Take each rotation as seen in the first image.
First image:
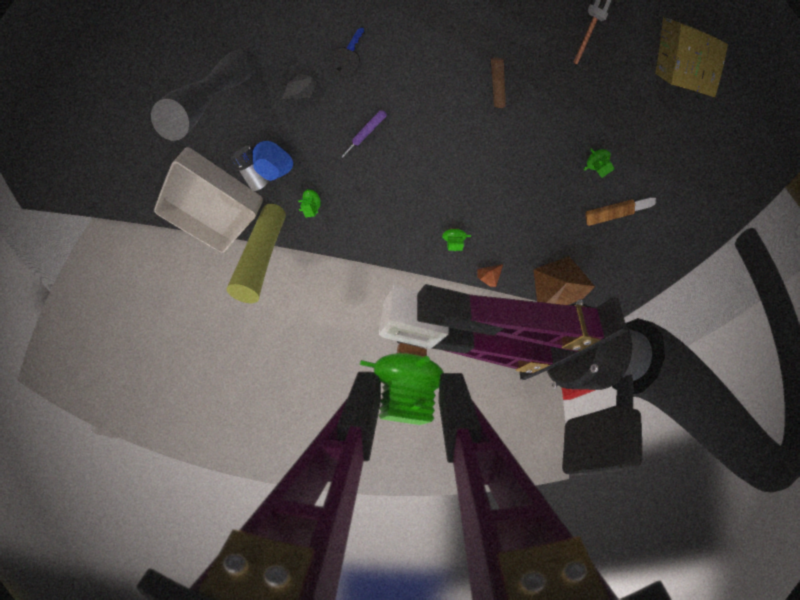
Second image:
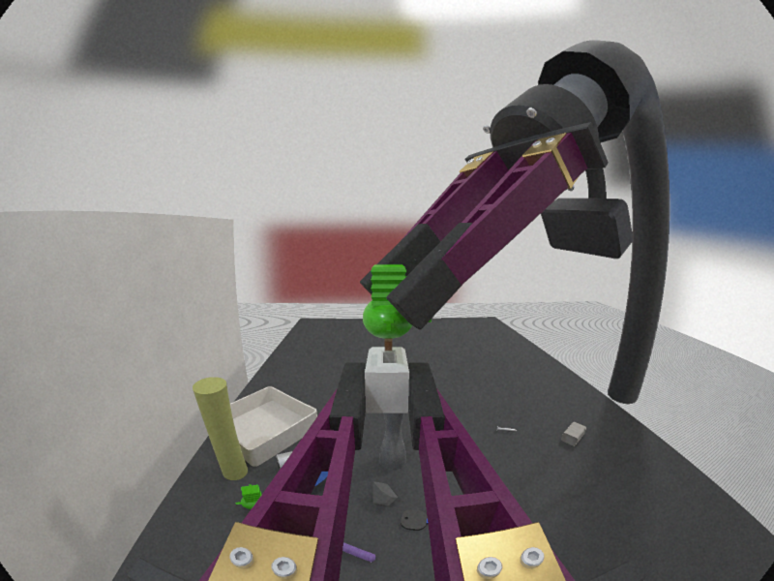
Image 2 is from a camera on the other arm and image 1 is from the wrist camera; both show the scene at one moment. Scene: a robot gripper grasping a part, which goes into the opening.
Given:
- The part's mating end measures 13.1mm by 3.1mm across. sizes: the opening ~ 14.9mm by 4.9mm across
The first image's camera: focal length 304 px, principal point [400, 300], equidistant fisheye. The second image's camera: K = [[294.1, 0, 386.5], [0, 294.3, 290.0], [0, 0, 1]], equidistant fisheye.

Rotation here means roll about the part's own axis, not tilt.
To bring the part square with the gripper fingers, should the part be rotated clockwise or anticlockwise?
anticlockwise
